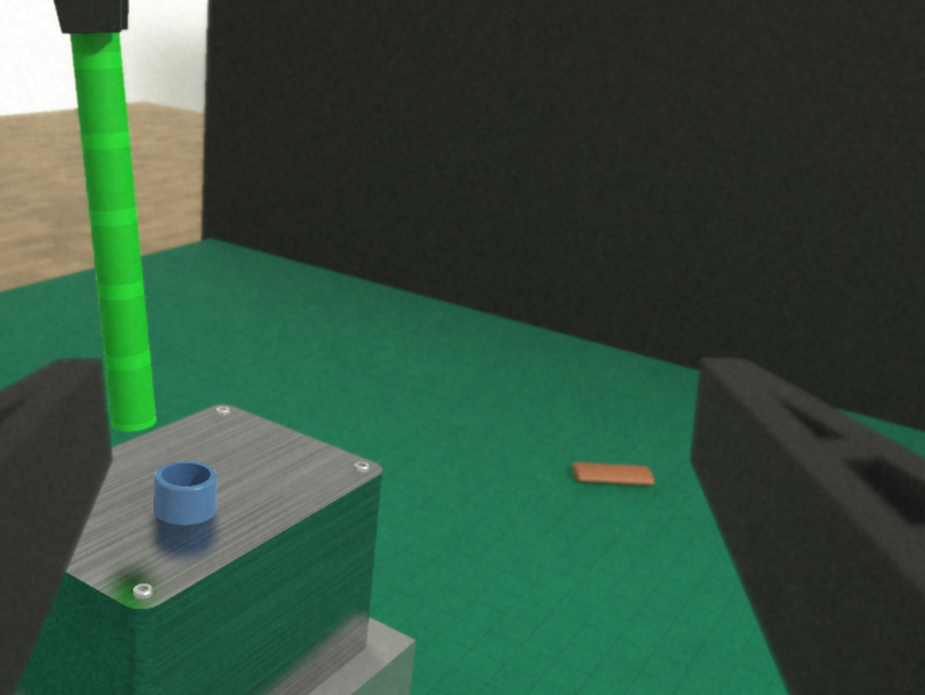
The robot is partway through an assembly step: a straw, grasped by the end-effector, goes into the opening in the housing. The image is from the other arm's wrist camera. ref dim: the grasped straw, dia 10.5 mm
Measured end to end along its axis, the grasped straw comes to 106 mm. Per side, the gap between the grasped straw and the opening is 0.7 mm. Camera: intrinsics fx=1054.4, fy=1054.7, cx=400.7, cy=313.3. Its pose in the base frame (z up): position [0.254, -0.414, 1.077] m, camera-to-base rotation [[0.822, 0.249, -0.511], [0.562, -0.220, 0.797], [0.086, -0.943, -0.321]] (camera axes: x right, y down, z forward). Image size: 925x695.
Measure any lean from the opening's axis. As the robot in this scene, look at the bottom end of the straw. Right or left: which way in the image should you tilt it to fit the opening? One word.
left
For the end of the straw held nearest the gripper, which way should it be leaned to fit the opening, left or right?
right
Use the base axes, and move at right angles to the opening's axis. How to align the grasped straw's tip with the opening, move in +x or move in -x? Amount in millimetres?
11.2 mm +x
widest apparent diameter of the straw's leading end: 45 px
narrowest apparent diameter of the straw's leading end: 16 px
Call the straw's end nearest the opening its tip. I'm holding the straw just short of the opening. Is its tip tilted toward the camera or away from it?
Toward the camera.
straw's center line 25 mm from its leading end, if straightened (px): (134, 325)
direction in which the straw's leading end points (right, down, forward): [0.02, 0.96, 0.29]
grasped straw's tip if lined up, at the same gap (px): (187, 428)
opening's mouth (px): (186, 474)
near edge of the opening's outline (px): (186, 486)
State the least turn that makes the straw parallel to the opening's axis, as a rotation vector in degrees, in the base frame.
[-2, 6, 0]
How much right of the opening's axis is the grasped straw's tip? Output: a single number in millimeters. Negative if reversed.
-12.5
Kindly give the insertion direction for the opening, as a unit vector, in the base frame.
[0.00, 0.00, -1.00]
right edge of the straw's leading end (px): (156, 420)
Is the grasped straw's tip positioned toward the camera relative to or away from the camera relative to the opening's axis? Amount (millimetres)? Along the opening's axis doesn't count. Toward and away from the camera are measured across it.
3.5 mm away
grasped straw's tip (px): (134, 422)
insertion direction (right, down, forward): [-0.09, 0.94, 0.32]
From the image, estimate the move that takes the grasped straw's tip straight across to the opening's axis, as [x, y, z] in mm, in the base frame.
[11.2, 6.6, 0.0]
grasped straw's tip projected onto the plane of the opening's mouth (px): (133, 468)
